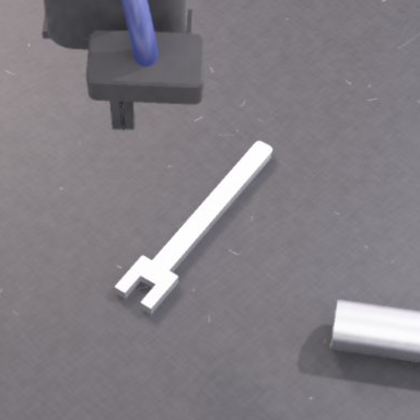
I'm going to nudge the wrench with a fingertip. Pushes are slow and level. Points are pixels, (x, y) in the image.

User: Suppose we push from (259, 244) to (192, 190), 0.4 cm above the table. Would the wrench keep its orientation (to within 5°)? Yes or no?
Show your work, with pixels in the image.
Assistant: In the image, it goes mostly left.
The center of mass is at (195, 228).
The push's line passes above the center of mass.
Pushing left, above the center of mass, turns it counterclockwise.
Answer: No
